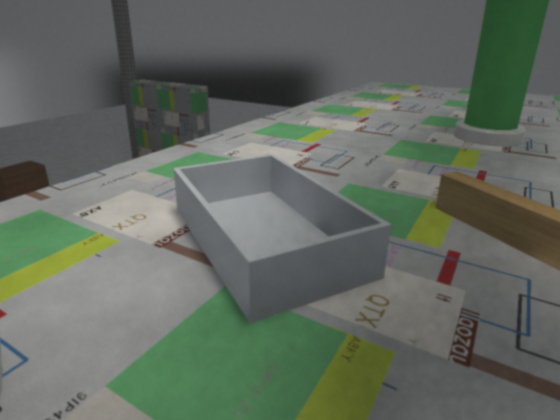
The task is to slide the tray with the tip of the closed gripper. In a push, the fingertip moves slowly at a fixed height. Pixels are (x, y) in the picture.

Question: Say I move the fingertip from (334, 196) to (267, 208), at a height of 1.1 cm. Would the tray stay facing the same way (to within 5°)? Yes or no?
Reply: No
